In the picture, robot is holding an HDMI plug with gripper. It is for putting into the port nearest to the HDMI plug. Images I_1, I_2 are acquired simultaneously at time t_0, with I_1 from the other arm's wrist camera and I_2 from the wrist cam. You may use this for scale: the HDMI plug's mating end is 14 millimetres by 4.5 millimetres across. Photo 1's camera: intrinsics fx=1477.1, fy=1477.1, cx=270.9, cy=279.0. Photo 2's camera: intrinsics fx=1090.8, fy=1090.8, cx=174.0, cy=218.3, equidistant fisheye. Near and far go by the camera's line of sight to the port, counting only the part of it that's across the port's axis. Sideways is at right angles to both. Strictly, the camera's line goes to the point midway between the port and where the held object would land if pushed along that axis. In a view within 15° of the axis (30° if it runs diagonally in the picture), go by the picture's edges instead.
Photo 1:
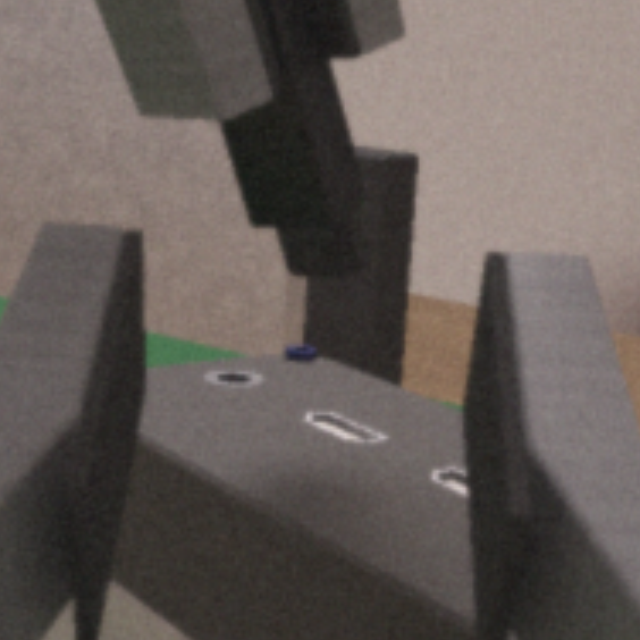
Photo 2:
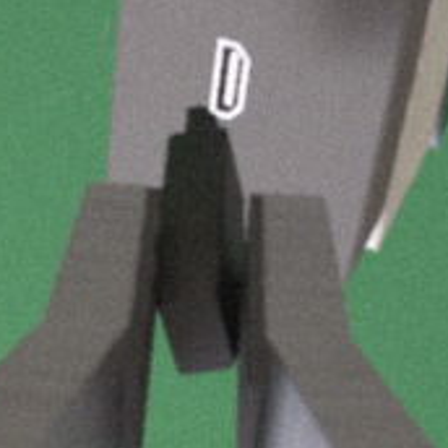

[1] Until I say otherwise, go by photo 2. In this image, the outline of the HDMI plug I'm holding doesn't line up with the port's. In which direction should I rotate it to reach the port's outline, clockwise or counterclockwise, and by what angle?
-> Clockwise, 18°.
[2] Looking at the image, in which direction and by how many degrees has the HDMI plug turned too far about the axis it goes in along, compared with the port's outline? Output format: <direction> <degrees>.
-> counterclockwise 18
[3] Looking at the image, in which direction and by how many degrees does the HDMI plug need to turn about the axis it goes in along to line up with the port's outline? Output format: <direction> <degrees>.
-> clockwise 18
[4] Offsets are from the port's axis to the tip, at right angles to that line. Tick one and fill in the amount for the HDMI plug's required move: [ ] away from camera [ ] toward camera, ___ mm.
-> Away from camera, 4.4 mm
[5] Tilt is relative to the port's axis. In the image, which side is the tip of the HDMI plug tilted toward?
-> Left
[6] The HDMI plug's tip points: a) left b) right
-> a
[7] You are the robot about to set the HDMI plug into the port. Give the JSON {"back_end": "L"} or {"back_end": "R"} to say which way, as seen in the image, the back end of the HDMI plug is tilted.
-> {"back_end": "R"}
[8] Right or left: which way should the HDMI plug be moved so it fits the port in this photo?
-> left
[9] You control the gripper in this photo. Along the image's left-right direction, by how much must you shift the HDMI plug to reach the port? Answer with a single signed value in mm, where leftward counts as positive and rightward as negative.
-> +4.4 mm
